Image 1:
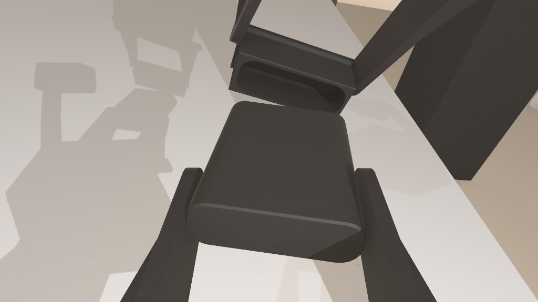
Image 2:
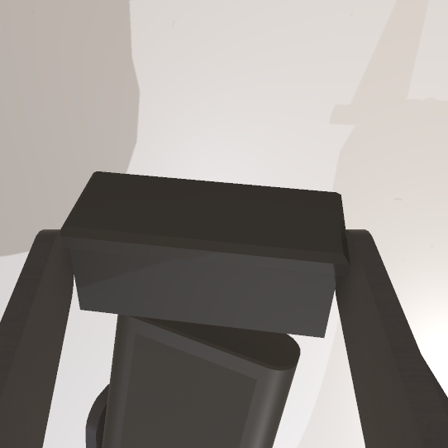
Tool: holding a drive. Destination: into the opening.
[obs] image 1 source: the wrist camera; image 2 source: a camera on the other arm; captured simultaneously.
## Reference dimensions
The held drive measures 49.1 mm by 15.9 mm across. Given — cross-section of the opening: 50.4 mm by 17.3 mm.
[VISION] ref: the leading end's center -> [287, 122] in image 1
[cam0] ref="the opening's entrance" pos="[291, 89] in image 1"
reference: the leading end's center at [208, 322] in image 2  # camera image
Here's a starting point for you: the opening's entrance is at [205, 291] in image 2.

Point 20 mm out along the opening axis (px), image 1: [291, 119]
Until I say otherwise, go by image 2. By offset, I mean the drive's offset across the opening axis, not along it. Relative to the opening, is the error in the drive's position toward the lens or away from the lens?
Away from the lens
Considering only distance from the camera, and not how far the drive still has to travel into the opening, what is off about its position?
It is too far from the camera
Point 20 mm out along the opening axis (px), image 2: [204, 347]
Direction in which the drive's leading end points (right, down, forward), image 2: [0.16, -0.90, -0.40]
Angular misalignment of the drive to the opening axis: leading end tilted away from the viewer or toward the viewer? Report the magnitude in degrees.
Away, 12°
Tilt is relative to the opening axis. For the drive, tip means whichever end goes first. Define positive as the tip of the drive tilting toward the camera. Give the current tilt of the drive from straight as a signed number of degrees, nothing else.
-12
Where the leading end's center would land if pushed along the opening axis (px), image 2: [209, 276]
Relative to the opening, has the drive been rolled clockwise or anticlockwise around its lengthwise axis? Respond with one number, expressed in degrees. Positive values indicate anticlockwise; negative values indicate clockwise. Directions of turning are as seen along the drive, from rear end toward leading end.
13
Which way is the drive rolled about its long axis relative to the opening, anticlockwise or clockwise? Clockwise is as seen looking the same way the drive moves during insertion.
Anticlockwise
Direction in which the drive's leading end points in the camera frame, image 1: [0.09, -0.54, 0.84]
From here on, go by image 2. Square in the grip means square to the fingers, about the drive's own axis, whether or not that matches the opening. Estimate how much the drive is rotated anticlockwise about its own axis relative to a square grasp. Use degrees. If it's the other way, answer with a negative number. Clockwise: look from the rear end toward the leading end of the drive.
-6
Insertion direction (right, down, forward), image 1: [0.04, -0.73, 0.68]
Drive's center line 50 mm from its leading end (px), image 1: [278, 201]
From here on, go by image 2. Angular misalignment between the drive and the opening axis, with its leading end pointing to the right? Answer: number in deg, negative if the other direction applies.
8
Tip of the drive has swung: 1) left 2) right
2
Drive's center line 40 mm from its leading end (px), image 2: [185, 434]
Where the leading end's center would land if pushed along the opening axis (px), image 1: [288, 98]
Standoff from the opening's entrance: 17 mm
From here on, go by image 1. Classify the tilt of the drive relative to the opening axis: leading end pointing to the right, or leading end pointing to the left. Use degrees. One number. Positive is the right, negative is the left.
2
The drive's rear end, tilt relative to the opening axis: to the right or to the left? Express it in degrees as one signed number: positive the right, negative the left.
-2
